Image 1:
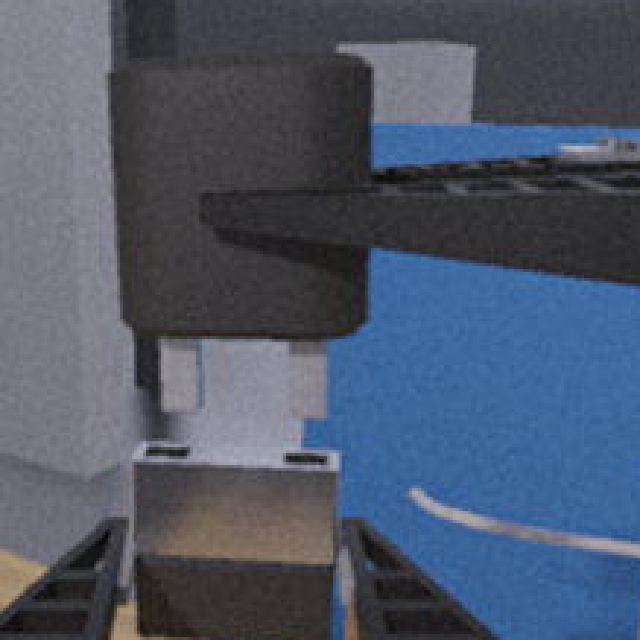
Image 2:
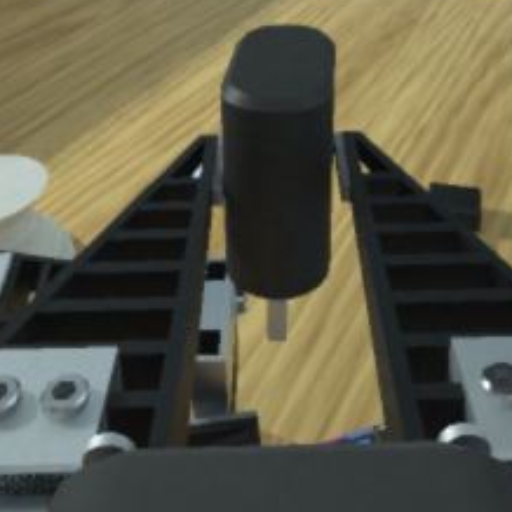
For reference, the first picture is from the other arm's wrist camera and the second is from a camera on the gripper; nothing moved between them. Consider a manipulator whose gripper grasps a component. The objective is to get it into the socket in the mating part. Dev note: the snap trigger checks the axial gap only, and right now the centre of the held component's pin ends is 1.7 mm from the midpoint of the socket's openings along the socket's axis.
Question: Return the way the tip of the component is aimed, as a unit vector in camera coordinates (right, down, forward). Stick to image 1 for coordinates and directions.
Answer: [0.02, 0.96, 0.27]

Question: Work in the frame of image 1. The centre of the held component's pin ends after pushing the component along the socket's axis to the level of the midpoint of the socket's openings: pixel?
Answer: (244, 422)

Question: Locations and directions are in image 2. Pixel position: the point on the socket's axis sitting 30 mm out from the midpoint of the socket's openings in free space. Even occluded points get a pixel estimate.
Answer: (205, 190)

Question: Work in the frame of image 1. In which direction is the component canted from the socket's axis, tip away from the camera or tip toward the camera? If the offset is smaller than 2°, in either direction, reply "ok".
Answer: ok

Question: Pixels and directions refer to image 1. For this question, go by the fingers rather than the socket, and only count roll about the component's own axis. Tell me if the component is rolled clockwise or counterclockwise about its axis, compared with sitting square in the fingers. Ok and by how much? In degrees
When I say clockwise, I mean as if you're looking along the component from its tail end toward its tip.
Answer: clockwise, 5°

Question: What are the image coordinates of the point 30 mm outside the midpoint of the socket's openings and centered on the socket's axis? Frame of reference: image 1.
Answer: (238, 266)

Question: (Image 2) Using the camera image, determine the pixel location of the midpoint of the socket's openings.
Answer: (212, 304)

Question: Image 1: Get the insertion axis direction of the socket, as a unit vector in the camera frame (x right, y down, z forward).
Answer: [-0.01, 0.96, 0.29]

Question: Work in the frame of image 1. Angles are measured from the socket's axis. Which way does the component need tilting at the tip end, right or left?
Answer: Left

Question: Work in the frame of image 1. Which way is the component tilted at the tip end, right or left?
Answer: Right

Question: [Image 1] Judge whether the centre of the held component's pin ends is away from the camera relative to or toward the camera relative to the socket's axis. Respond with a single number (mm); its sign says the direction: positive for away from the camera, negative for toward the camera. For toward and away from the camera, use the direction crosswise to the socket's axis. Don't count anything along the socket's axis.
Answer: 16

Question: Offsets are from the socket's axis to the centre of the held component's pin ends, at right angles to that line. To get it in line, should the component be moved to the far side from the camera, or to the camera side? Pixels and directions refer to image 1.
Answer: To the camera side, 16 mm.

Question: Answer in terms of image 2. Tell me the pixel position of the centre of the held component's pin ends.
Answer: (282, 295)

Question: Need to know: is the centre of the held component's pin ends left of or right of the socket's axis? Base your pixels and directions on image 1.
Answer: right

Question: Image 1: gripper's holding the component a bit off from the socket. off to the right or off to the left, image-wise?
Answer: to the right

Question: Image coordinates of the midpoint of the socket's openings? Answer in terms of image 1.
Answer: (236, 455)

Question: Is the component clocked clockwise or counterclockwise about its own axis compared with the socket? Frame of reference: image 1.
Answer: clockwise

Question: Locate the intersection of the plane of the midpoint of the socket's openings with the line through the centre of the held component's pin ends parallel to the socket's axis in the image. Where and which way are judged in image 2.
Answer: (282, 301)

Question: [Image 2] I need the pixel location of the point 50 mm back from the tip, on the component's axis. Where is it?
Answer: (281, 92)

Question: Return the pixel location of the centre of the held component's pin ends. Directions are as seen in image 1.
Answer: (244, 412)
